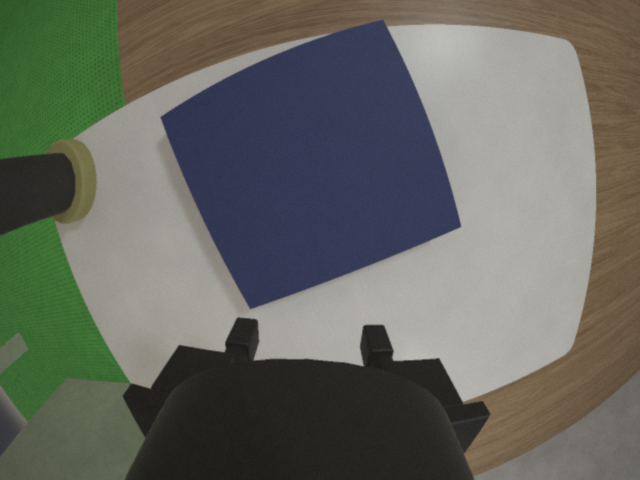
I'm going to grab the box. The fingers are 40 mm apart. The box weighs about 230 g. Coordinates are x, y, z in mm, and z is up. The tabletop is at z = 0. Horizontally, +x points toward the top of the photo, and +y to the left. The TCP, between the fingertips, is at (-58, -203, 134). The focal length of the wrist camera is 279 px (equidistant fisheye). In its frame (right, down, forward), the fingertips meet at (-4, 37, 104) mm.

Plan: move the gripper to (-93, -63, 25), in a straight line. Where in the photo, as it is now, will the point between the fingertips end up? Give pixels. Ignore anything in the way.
(158, 285)

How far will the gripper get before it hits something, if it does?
All the way

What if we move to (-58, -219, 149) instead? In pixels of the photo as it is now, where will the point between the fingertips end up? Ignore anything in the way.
(356, 360)

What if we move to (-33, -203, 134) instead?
(308, 276)

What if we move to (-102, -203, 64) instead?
(314, 327)

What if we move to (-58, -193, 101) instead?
(292, 295)
